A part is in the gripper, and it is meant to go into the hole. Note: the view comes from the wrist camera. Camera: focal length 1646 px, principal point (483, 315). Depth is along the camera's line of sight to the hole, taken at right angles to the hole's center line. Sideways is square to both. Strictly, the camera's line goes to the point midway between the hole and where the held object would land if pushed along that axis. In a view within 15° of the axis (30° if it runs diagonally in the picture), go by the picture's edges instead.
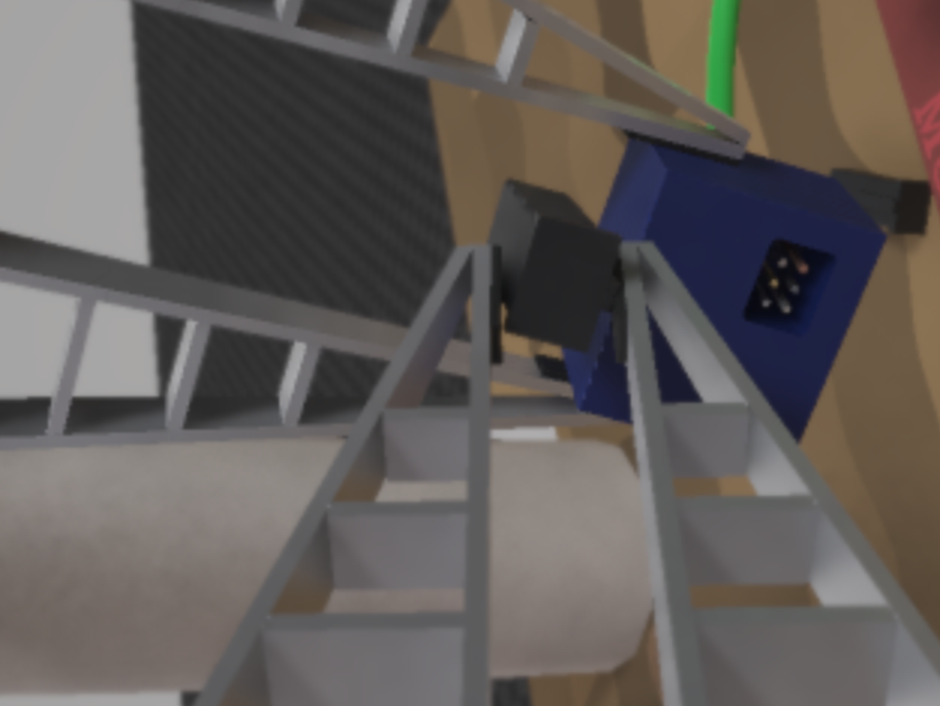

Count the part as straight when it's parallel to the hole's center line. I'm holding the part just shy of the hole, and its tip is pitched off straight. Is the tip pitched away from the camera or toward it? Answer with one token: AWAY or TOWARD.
AWAY

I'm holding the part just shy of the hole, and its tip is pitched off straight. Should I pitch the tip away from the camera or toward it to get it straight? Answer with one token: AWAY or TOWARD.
TOWARD

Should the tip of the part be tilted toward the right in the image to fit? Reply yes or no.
yes

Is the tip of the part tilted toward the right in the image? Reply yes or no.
no

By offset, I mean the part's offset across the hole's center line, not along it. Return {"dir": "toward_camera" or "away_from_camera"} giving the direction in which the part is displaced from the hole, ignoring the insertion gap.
{"dir": "toward_camera"}

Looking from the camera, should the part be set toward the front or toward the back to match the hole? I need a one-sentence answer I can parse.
It should be set toward the back.

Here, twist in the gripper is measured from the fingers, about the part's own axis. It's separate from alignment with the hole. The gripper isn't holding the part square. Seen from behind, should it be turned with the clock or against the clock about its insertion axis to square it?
It should be turned against the clock.

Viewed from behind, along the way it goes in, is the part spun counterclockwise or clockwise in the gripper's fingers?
clockwise
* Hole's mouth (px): (789, 287)
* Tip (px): (526, 229)
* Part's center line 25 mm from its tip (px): (560, 280)
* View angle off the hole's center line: 24.6 degrees
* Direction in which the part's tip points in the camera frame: [-0.10, -0.24, 0.97]
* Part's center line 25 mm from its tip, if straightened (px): (548, 314)
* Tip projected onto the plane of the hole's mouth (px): (525, 227)
